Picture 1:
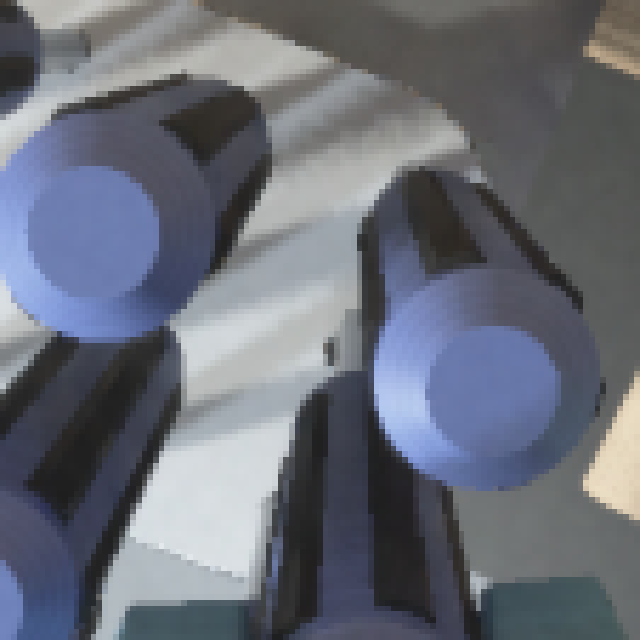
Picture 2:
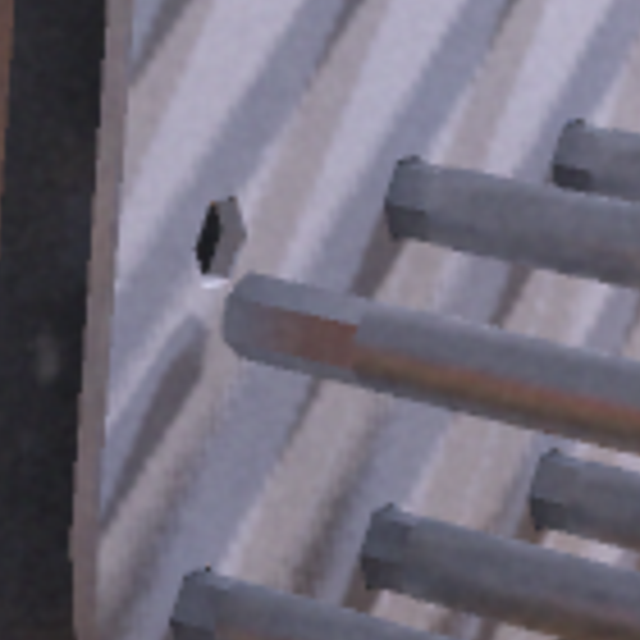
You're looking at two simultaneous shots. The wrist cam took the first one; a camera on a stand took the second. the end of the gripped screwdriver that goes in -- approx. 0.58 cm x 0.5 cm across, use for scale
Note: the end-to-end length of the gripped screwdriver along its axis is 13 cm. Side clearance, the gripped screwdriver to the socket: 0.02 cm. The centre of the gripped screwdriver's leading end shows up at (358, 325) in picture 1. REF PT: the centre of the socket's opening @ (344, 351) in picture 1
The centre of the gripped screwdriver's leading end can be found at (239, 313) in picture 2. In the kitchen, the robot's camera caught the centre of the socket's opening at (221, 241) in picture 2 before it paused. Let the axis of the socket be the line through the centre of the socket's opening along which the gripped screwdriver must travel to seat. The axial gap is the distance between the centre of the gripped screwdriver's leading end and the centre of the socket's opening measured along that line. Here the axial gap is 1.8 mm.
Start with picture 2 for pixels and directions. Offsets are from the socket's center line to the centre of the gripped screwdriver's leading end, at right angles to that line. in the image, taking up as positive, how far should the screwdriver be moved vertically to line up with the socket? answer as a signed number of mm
+4.3 mm

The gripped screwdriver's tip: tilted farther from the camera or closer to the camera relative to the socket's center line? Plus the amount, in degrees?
0°

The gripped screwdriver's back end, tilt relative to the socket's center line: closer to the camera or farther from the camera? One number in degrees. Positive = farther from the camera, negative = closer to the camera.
0

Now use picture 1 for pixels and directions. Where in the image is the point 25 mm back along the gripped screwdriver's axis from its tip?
(359, 364)

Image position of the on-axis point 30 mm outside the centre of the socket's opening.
(344, 402)

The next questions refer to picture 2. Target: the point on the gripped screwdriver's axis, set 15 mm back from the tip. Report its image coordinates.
(444, 362)

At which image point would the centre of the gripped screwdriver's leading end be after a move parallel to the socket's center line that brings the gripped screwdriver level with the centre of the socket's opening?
(214, 307)

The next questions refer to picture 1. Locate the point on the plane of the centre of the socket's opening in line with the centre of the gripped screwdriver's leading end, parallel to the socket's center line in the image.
(357, 323)
